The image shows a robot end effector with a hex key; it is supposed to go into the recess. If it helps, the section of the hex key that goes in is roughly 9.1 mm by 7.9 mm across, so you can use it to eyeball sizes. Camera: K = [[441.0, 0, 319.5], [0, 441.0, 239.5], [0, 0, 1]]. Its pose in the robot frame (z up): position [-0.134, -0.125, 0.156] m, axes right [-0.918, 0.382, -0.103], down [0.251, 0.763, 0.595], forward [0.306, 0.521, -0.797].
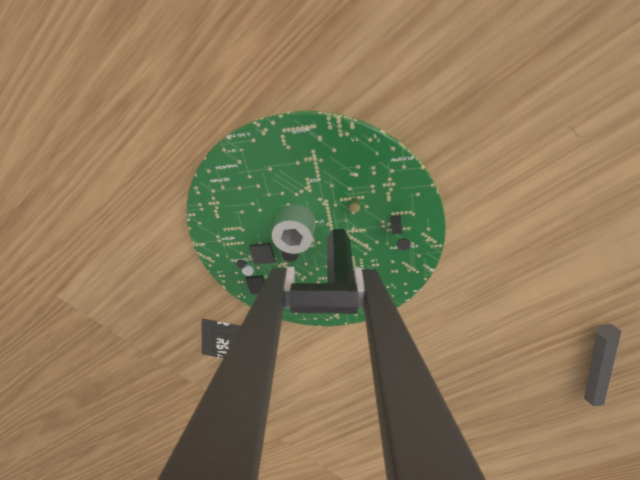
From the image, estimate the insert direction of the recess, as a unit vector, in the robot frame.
[0.00, 0.00, -1.00]

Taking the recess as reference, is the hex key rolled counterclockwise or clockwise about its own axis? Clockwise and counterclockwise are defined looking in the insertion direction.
clockwise

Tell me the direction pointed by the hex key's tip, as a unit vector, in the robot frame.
[0.16, 0.16, -0.97]

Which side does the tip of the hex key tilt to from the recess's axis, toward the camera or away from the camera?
away

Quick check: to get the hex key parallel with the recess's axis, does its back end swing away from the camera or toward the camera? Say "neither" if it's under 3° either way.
away

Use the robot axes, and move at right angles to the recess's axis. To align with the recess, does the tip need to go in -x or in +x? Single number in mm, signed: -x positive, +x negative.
-18.1

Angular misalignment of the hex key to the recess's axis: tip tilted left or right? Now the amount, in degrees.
left, 3°

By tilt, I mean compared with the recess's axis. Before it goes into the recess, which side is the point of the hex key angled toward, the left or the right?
It's angled toward the left.

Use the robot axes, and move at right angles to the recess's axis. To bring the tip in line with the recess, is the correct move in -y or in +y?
-y

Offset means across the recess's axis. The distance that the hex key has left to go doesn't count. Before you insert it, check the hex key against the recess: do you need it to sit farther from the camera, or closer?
Farther

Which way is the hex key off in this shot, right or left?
It's off to the right.

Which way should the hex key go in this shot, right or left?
It should go left.

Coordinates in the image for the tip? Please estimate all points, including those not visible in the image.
[338, 237]

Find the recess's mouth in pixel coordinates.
[291, 237]

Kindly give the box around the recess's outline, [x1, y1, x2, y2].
[280, 228, 303, 246]

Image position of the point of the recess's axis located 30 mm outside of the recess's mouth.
[278, 288]

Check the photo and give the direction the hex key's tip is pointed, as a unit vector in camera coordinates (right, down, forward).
[0.01, -0.42, 0.91]

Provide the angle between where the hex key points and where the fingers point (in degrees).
0°

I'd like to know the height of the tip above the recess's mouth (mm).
1.0 mm

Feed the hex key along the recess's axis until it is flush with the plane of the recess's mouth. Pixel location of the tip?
[338, 236]
